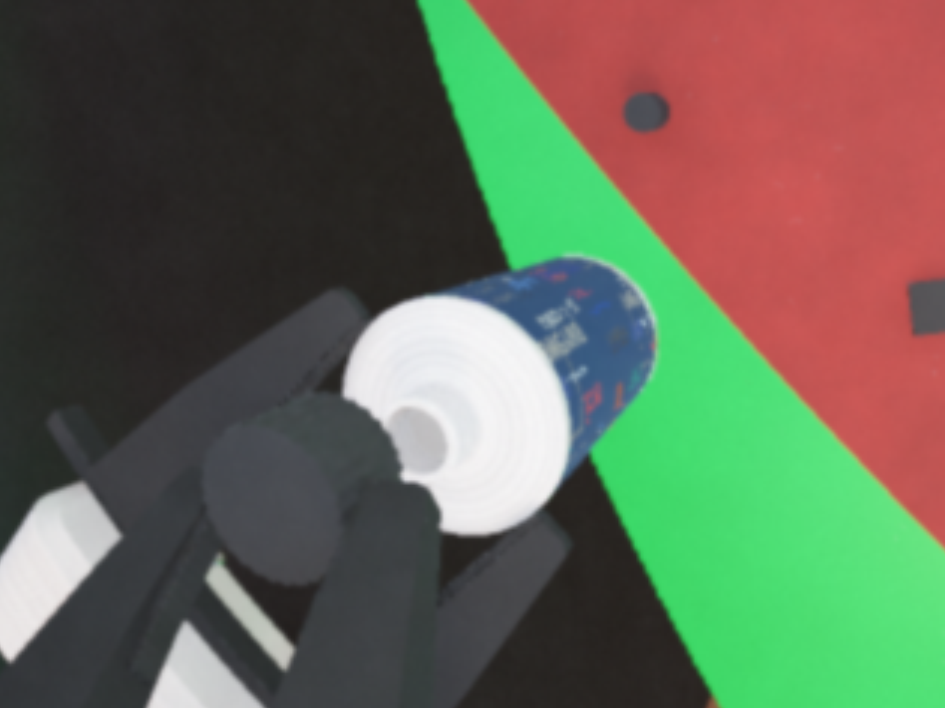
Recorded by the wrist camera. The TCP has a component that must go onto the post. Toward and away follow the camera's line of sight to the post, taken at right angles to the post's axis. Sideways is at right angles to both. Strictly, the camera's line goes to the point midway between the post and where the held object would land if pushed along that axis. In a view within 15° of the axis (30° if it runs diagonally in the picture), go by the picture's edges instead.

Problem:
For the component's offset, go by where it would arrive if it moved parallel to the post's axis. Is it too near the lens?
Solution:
Yes
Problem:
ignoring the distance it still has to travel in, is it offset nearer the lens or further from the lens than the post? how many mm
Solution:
nearer the lens, 2.8 mm
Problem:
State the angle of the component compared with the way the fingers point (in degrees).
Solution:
29
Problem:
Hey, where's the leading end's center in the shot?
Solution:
(337, 464)
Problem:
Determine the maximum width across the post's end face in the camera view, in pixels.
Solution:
91
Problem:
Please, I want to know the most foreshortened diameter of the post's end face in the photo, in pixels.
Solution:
72
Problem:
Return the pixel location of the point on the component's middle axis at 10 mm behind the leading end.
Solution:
(303, 485)
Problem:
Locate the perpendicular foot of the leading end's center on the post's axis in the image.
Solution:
(337, 490)
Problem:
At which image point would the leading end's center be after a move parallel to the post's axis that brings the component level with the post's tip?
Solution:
(416, 418)
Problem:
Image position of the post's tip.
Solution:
(415, 441)
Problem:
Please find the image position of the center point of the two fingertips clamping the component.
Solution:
(306, 483)
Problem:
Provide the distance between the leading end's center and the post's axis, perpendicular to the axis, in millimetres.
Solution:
4.2
